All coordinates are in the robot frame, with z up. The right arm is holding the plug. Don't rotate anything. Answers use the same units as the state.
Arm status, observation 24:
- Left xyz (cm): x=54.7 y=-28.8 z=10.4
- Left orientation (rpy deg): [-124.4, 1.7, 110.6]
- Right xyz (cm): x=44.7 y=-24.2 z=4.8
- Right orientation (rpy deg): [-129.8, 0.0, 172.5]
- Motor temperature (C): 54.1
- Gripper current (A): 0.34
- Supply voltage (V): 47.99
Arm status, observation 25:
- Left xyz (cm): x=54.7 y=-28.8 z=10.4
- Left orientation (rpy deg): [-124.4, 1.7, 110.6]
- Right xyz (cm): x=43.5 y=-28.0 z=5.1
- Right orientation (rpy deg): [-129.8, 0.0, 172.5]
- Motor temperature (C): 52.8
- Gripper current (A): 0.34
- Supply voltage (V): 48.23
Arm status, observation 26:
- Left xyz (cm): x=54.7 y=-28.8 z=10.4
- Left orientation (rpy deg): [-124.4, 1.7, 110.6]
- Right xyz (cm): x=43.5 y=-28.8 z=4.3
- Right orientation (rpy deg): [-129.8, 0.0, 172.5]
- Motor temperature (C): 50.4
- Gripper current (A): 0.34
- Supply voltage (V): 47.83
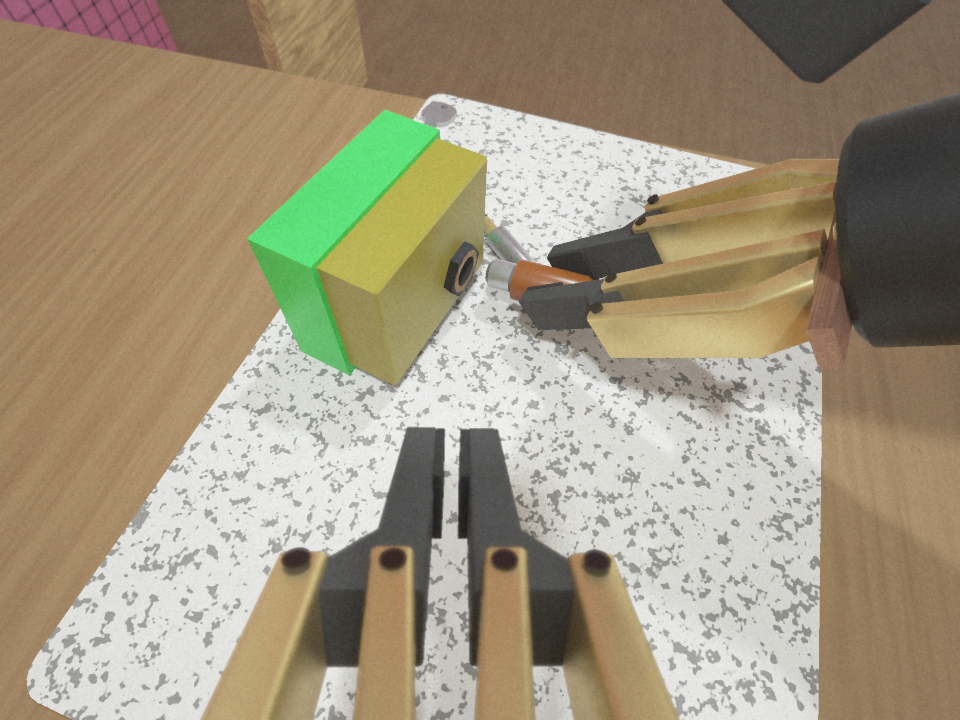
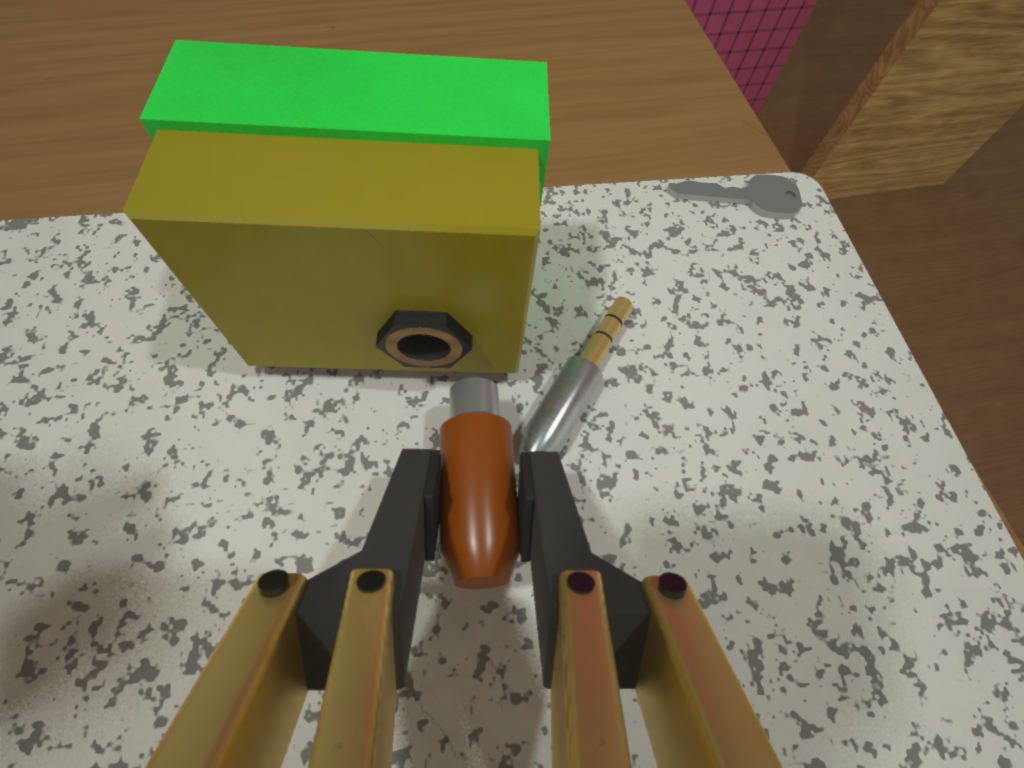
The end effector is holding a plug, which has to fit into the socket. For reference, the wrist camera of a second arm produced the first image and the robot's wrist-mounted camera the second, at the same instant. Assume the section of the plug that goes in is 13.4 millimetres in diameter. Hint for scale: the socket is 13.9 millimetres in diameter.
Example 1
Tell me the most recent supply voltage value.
47.83 V

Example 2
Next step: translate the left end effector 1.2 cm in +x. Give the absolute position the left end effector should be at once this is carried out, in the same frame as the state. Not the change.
x=55.9 y=-28.8 z=10.4
